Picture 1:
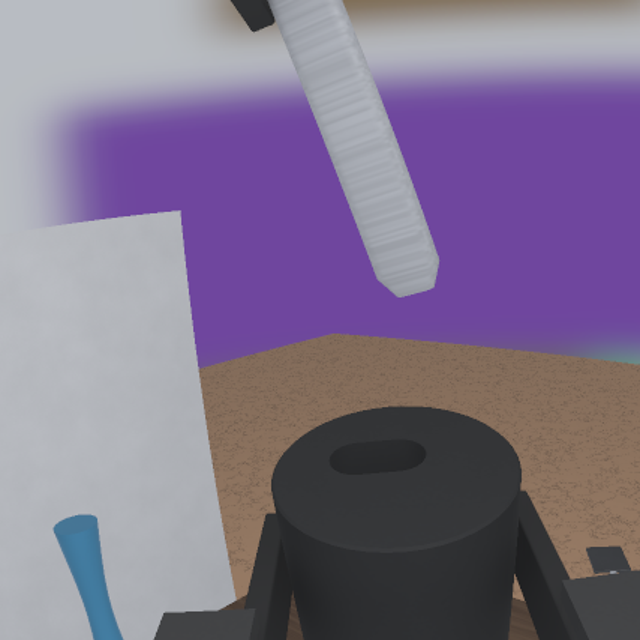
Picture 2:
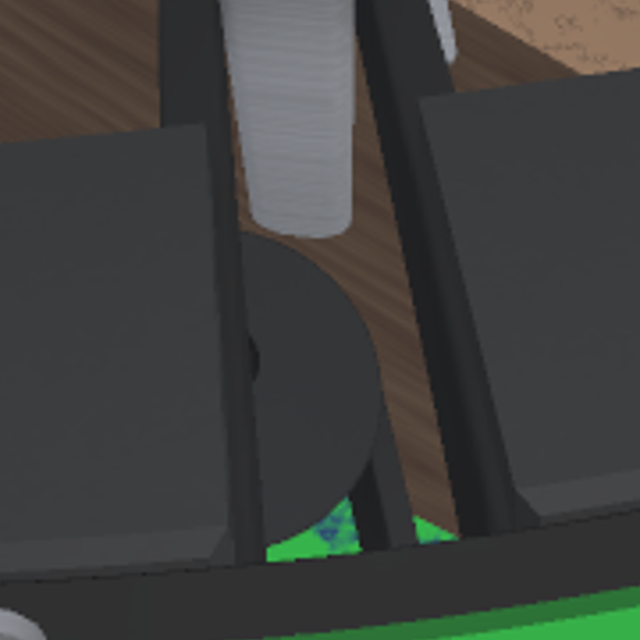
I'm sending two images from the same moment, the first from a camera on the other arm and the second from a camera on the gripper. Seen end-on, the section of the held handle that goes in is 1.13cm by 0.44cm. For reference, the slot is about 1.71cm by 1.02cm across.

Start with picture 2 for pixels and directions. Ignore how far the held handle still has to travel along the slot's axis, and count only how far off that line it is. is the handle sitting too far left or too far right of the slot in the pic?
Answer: too far right
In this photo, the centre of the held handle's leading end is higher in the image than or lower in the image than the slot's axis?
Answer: Higher
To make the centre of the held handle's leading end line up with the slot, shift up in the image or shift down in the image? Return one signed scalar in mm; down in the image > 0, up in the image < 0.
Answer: 11.2
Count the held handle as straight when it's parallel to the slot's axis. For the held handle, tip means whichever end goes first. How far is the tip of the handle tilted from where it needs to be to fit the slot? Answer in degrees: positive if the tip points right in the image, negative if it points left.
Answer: +16°
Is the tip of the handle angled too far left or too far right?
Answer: Too far right
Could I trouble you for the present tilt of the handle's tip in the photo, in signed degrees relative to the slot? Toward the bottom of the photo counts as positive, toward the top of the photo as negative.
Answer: +4°
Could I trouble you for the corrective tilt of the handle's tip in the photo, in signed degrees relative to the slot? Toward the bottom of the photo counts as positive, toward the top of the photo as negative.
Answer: -4°
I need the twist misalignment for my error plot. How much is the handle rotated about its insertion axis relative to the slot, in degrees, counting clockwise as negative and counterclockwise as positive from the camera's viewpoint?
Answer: -18°
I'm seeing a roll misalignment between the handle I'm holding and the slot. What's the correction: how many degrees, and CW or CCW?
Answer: 18° CCW
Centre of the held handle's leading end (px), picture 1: (415, 291)
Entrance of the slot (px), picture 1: (377, 456)
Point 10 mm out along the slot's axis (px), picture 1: (373, 406)
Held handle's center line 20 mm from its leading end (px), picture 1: (375, 181)
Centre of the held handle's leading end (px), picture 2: (302, 225)
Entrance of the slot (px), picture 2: (194, 362)
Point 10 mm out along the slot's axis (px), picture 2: (210, 346)
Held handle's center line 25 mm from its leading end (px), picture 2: (296, 140)
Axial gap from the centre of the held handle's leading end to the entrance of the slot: 26.1 mm
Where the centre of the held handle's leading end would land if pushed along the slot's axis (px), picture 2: (250, 281)
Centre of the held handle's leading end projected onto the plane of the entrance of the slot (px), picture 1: (422, 423)
